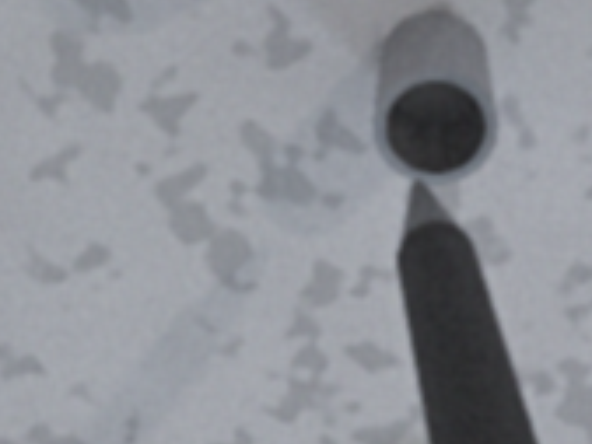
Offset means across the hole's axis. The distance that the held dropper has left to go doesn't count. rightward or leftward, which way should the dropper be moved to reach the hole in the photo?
rightward
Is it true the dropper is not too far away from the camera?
No
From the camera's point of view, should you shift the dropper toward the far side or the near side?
The near side
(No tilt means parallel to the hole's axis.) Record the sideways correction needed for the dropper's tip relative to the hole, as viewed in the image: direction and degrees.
Right, 6°
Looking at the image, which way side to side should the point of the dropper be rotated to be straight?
Right
